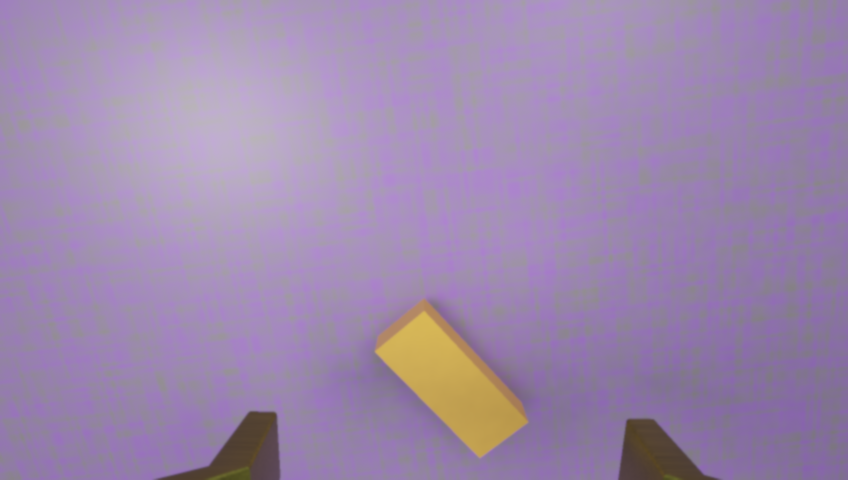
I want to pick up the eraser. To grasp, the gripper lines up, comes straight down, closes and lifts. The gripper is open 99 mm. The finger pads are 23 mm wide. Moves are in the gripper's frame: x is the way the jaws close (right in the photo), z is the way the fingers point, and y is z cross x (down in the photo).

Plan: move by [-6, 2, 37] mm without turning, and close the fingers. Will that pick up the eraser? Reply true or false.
true

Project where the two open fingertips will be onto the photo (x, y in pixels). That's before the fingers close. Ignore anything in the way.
[292, 384] and [564, 389]

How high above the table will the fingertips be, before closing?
6 mm

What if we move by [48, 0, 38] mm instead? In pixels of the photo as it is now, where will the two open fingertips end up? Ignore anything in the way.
[441, 380] and [711, 385]
